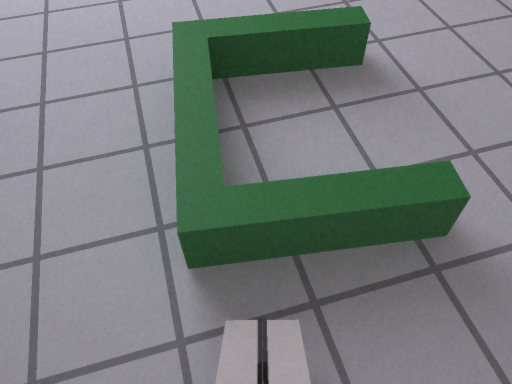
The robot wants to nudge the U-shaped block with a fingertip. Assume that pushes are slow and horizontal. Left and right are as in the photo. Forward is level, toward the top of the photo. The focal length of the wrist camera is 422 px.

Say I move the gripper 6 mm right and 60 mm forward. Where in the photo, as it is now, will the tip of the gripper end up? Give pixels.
[274, 197]

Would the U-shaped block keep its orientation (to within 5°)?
Yes
